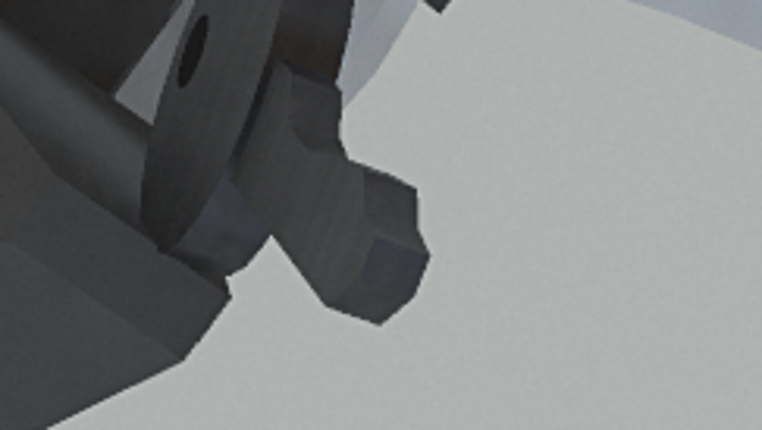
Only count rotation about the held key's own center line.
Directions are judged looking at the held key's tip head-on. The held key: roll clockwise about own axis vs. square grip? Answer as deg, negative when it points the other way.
-15
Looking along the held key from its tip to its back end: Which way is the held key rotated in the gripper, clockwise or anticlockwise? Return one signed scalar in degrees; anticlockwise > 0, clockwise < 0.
15
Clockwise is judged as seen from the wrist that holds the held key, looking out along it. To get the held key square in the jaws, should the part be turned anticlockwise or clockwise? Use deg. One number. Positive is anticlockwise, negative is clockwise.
15
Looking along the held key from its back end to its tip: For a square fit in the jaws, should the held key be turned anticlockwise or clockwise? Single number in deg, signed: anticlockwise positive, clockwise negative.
15
